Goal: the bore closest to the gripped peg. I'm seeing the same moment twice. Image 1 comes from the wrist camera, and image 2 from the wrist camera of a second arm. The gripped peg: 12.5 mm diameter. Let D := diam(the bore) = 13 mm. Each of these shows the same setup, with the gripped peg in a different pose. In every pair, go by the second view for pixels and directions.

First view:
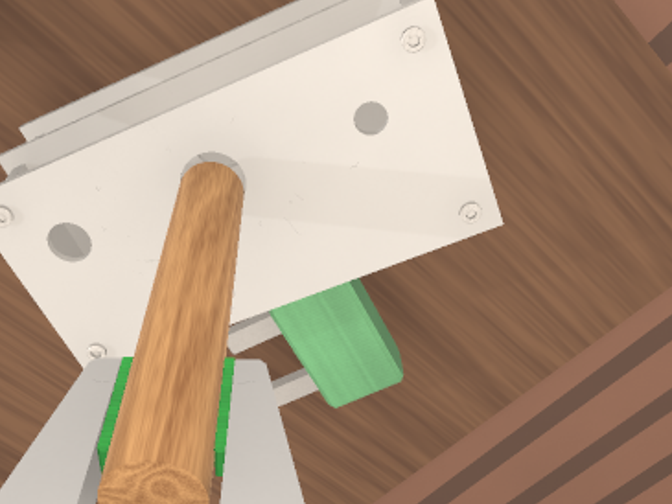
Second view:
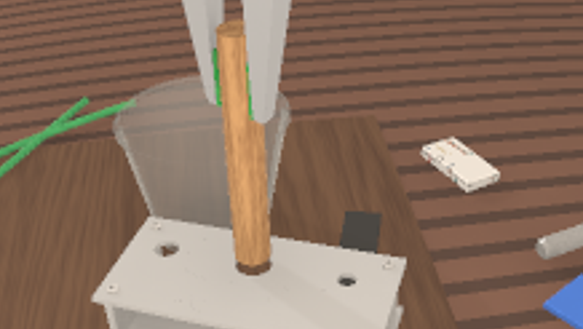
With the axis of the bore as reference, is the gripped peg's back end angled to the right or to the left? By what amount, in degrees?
0.0 degrees
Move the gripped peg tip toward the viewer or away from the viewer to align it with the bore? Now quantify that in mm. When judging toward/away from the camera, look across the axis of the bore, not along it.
0.0 mm
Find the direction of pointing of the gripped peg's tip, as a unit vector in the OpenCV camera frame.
[0.00, 0.77, 0.63]

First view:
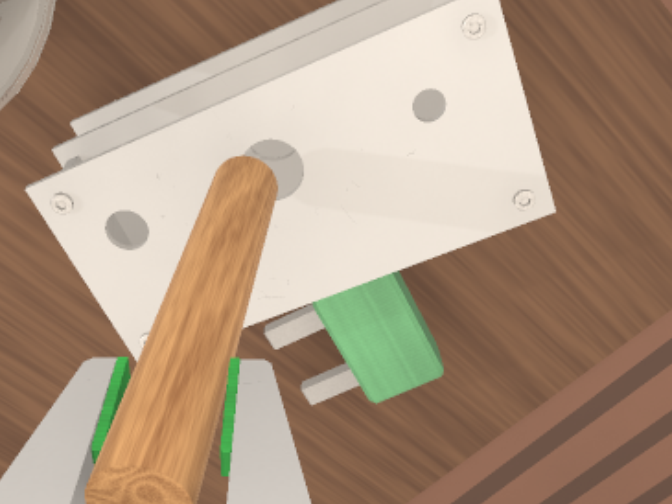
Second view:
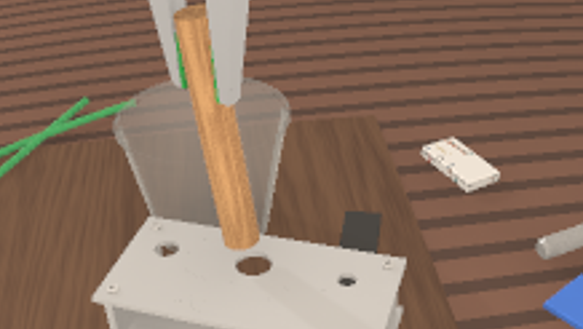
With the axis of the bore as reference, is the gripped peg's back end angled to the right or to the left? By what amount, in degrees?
6.2 degrees left
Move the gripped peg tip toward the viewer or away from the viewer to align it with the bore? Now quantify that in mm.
3.5 mm toward
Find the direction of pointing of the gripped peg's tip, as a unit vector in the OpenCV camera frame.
[0.11, 0.78, 0.61]

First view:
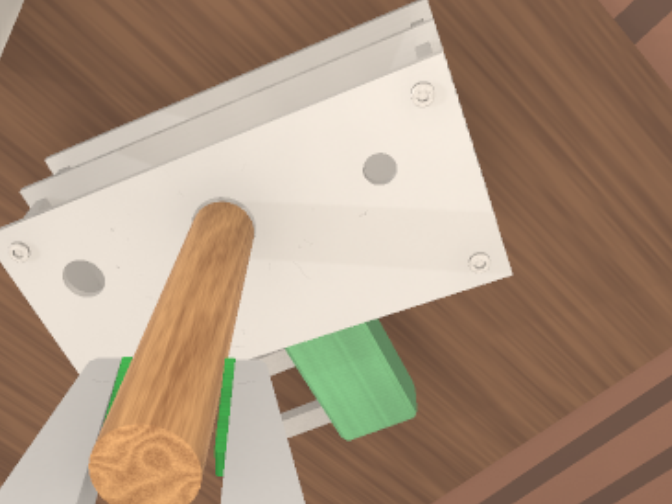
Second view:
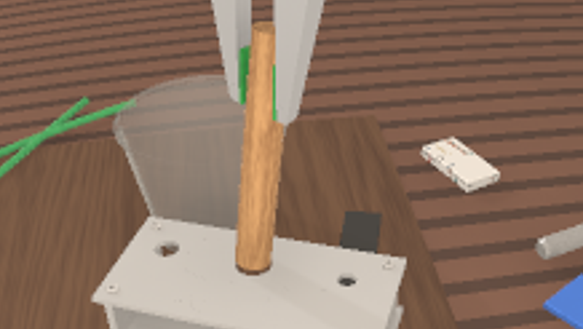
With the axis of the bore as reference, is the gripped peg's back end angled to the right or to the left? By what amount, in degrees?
7.4 degrees right
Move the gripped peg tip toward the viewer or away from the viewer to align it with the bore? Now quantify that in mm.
0.2 mm away
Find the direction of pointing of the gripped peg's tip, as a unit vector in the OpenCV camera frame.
[-0.11, 0.82, 0.56]

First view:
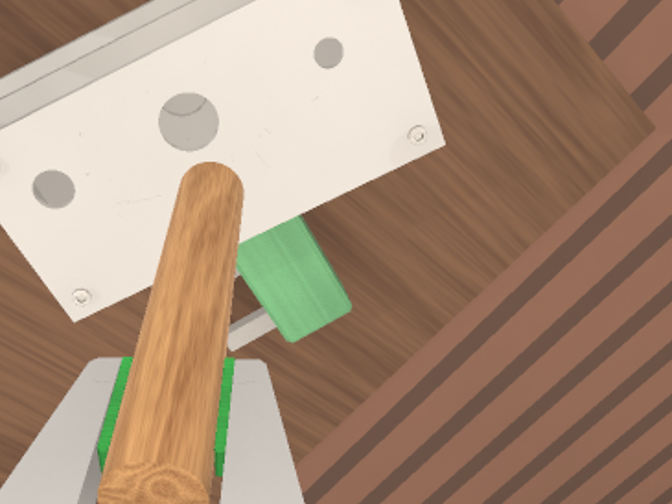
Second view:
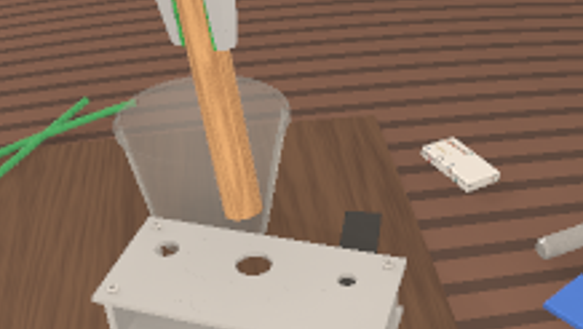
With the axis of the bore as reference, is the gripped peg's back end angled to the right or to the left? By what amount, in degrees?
7.2 degrees left
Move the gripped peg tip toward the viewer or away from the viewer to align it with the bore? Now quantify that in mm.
4.7 mm away
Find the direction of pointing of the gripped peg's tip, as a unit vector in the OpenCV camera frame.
[0.14, 0.83, 0.54]

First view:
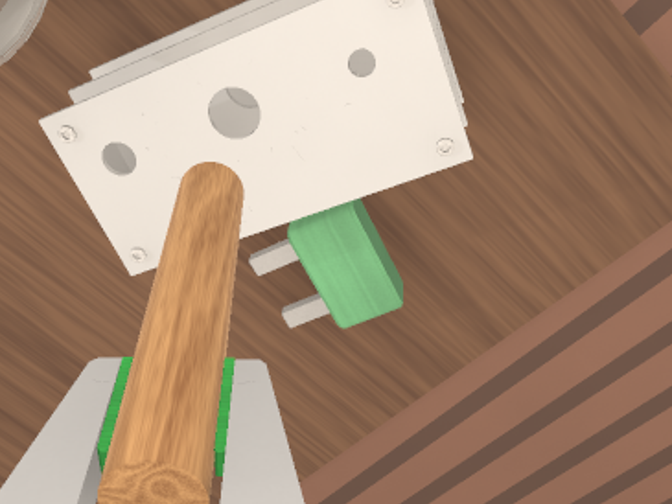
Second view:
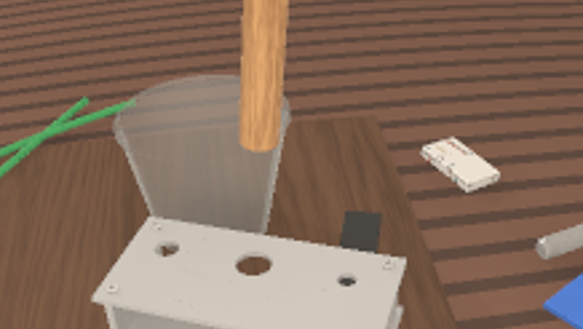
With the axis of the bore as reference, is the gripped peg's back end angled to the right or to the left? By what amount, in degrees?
4.7 degrees right
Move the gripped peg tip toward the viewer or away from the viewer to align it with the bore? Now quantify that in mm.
1.3 mm away
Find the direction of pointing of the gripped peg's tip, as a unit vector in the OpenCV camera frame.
[-0.09, 0.73, 0.68]

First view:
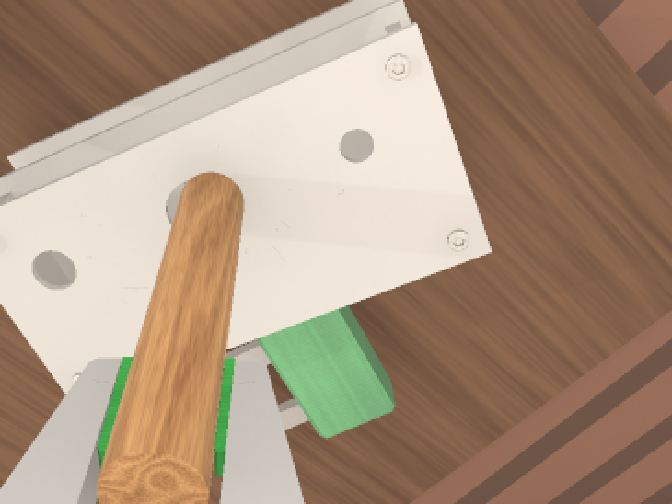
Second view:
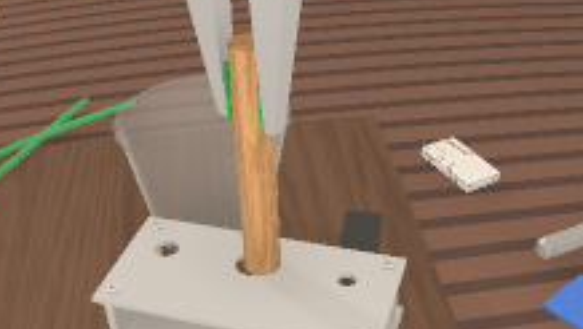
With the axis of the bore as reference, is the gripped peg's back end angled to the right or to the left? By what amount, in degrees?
0.0 degrees
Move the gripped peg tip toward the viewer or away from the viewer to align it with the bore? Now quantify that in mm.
0.7 mm away
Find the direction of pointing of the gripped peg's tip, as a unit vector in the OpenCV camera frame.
[0.00, 0.77, 0.63]
